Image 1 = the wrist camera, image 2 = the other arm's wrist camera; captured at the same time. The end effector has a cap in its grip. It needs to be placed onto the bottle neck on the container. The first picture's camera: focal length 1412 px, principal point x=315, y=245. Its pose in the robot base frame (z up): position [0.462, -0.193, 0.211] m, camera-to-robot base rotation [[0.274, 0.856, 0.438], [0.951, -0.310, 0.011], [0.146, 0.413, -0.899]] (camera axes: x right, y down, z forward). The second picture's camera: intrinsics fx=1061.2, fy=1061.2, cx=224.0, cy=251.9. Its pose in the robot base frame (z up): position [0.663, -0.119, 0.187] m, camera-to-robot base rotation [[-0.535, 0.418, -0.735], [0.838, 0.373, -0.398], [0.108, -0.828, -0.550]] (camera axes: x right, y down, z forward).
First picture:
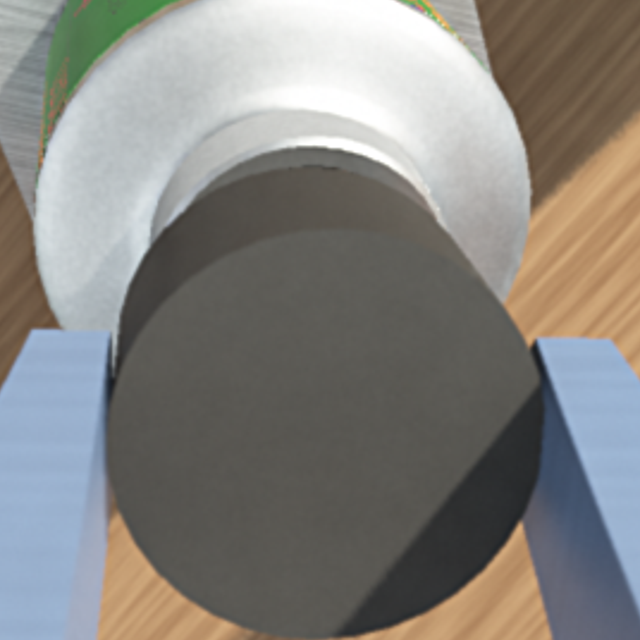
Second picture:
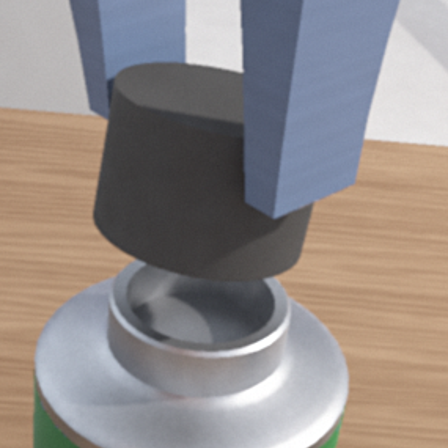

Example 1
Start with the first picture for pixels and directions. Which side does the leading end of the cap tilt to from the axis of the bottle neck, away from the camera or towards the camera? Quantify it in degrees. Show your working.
Leading end at x=302, y=346
20 mm back along its center line: x=324, y=424
If it were straight, that would be at x=334, y=458
The difference has a component of 33.8 px towards the camera
At about 9.88 px/mm, that's 33.8 / 9.88 = 3.4 mm
Its tail end leans asin(3.4 / 20) = 10° that way, so its leading end points away from the camera
Final answer: Away, 10 degrees
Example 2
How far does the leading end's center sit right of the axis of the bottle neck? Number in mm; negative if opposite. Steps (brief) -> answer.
Leading end at x=302, y=346, bottle neck at x=305, y=282
Gap along the axis ≈ 12.8 mm
Pushed straight on, it lands at x=286, y=289
Its miss has a component of 20.4 px left
Scale that way ≈ 9.41 px/mm
Offset = 20.4 / 9.41 = 2.2 mm
Final answer: -2.2
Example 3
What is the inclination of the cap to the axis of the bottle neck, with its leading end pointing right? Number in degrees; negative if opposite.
0
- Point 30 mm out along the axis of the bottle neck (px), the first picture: x=353, y=432
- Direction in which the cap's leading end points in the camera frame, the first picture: [-0.10, -0.26, 0.96]
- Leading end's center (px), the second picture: x=197, y=231
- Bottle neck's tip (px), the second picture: x=201, y=296
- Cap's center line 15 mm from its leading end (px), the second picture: x=214, y=149
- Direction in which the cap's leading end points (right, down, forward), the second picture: [-0.20, 0.89, 0.42]
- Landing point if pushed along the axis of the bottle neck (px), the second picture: x=190, y=291
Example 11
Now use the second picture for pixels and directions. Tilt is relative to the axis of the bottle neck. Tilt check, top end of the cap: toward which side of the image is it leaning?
Right
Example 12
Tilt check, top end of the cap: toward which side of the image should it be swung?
Left
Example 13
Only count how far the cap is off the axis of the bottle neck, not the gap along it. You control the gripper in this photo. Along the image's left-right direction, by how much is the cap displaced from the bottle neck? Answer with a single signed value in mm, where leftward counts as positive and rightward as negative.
+1.9 mm
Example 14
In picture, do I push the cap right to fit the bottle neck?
Yes
